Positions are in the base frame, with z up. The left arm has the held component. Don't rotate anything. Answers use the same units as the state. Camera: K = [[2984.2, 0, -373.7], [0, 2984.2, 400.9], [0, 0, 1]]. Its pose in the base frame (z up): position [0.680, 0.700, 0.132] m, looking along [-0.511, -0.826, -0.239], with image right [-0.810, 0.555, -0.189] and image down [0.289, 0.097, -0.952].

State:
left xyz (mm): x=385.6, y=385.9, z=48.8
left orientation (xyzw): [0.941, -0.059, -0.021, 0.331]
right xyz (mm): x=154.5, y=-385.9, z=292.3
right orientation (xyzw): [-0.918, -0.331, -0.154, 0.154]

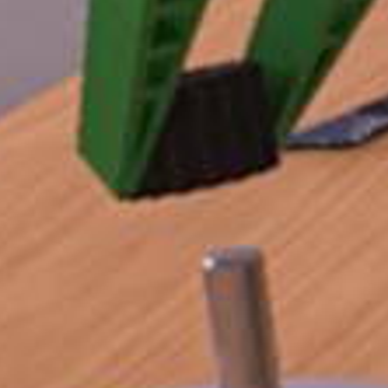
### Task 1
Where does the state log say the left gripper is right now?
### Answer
x=385.6, y=385.9, z=48.8
